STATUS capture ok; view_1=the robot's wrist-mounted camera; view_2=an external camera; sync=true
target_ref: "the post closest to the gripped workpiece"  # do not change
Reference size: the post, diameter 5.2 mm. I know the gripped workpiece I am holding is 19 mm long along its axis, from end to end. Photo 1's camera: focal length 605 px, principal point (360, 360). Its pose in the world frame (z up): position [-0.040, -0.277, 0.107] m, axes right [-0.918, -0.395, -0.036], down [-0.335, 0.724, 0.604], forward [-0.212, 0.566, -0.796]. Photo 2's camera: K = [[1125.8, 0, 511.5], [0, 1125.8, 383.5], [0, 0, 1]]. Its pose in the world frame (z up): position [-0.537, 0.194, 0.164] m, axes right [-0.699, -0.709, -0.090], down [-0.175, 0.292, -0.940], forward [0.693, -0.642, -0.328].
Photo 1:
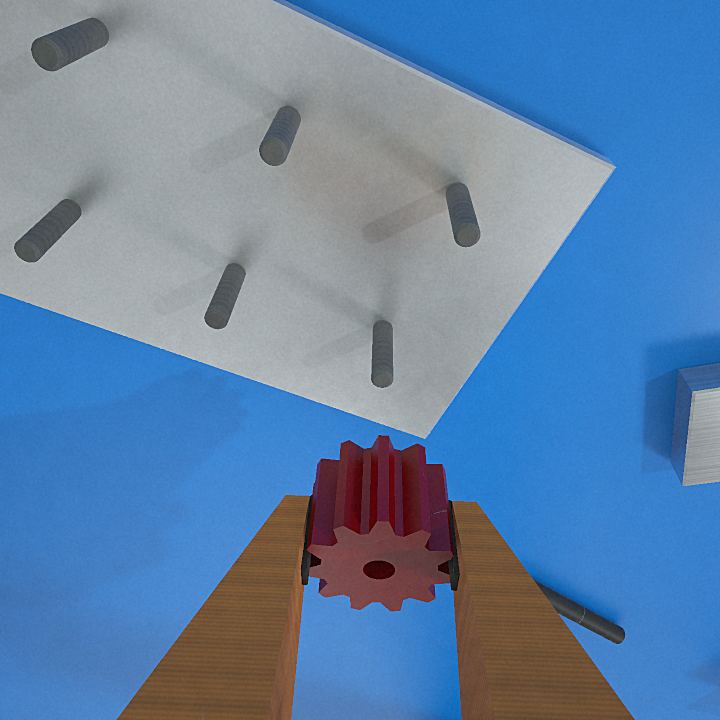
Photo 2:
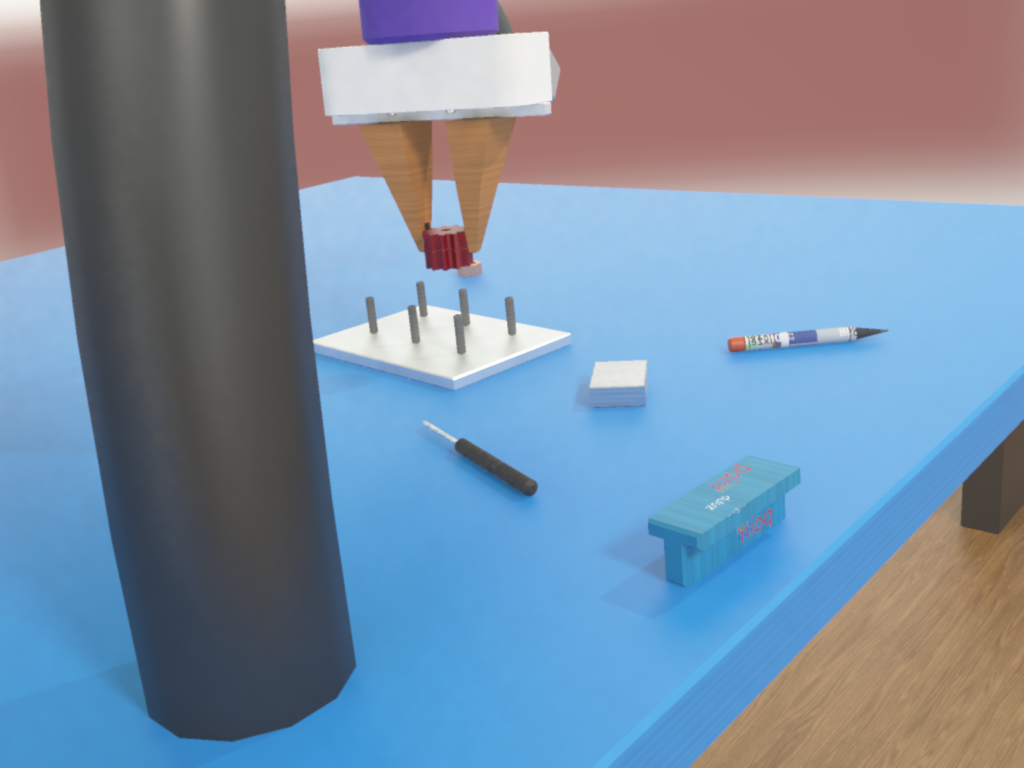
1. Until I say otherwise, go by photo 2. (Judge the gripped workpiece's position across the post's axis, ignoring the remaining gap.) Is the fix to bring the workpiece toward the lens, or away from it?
Away from the lens, 2 mm.
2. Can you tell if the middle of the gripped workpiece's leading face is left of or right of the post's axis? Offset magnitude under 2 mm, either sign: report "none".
none
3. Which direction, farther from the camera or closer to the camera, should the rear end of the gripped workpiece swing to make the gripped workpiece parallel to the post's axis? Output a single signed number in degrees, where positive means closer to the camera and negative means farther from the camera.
0
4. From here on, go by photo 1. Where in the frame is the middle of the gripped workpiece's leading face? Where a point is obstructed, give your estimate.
(380, 483)
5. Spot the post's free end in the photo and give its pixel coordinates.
(382, 381)
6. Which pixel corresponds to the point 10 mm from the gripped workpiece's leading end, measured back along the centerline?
(379, 525)
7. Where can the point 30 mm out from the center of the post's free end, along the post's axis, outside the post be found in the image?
(381, 479)
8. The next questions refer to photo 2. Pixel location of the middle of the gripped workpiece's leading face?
(449, 265)
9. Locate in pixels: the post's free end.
(457, 314)
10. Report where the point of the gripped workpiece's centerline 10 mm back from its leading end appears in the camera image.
(447, 247)
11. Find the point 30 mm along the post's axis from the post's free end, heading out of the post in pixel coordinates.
(451, 262)
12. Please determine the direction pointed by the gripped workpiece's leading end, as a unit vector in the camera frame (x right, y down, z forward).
[0.09, 0.94, 0.33]
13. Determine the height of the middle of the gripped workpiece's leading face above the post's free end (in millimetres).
29
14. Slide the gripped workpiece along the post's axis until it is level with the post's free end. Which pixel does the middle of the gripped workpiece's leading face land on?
(455, 316)
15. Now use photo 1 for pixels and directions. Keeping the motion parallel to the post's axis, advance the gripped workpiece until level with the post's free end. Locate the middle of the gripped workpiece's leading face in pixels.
(381, 388)
